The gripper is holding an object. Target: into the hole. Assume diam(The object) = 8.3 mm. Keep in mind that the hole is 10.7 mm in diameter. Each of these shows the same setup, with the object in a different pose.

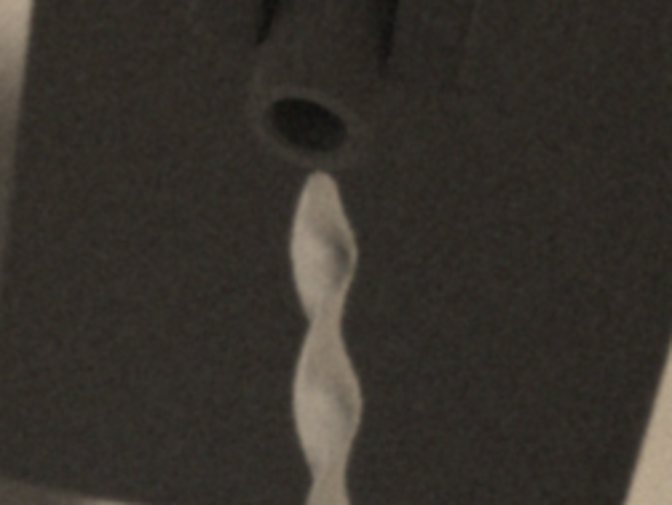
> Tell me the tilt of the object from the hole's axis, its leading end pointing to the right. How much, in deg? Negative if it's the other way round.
-16
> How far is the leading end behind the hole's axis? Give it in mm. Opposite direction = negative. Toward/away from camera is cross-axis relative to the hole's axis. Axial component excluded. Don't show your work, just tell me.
3.1
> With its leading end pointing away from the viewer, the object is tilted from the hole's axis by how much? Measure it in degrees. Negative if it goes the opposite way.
4
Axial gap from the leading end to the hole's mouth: 5.6 mm

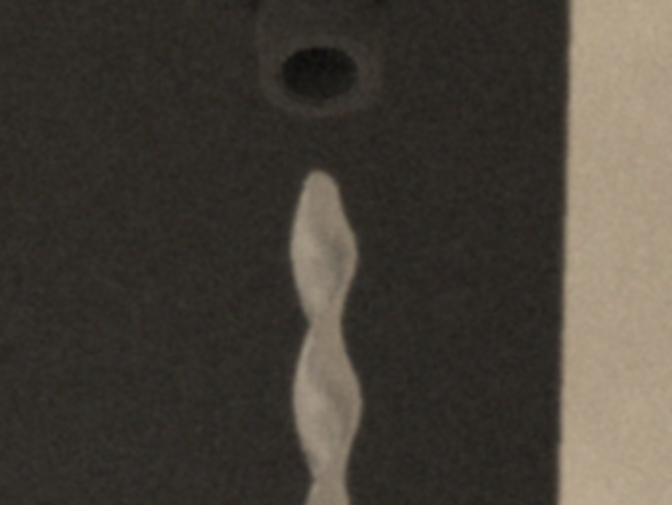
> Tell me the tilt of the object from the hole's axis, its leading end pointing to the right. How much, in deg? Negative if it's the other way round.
0
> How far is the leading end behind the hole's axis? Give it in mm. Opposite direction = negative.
0.0
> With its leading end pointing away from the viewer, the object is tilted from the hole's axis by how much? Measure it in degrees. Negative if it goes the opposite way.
0
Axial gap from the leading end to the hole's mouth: 17.3 mm

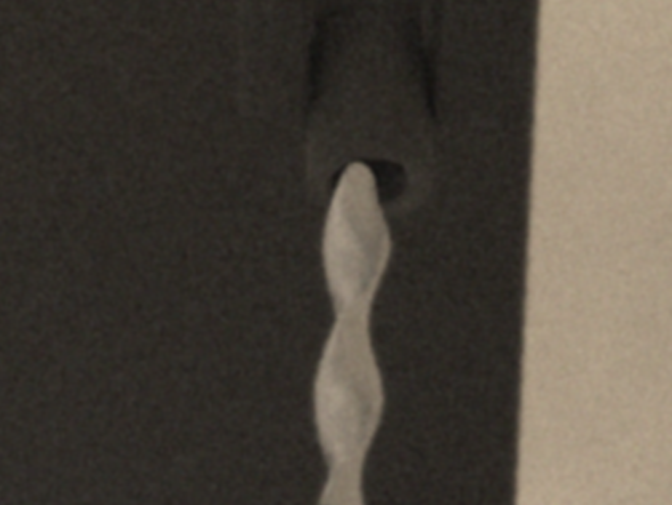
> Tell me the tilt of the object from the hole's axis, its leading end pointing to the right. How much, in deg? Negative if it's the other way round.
4
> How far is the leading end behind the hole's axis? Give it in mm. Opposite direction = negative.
-6.5
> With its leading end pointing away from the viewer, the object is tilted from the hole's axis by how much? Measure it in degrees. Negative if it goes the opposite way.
-2
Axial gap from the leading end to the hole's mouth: 3.6 mm

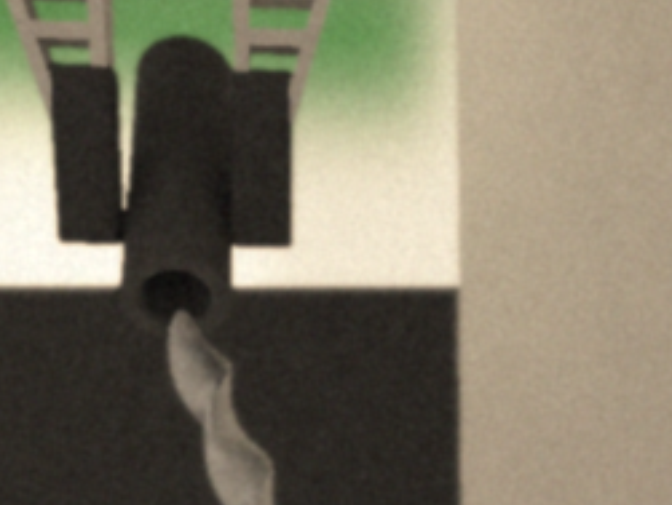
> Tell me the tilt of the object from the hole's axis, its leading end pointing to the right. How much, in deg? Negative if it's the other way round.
-15
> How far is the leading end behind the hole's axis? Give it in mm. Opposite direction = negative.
0.7
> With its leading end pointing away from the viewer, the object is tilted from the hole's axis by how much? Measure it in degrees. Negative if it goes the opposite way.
11
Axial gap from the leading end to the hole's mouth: 5.8 mm

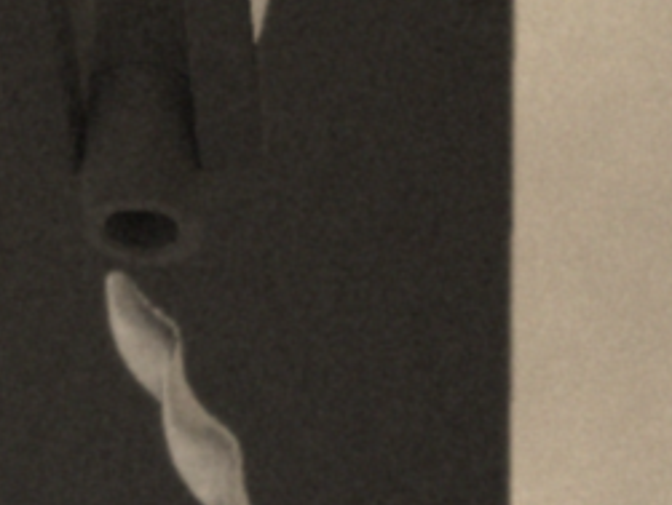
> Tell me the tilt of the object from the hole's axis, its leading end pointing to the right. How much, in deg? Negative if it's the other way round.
-21
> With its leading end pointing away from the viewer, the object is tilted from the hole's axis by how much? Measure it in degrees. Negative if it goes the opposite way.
18
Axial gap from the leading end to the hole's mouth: 9.1 mm

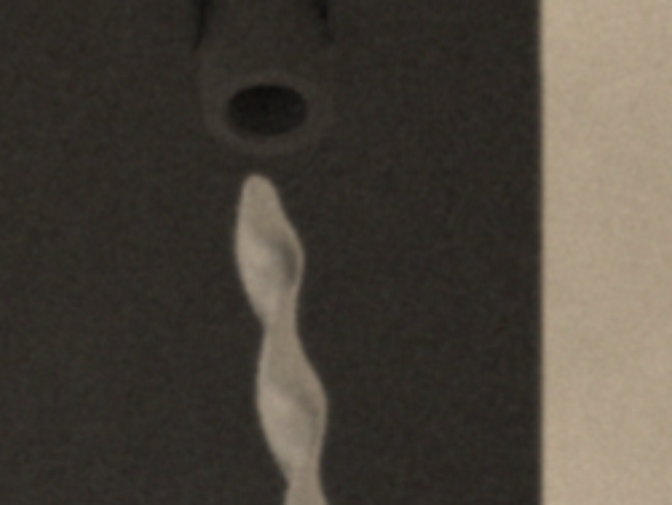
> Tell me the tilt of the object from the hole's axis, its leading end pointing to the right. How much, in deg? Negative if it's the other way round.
-6
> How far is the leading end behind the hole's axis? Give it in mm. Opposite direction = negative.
3.8
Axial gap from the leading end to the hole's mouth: 9.1 mm
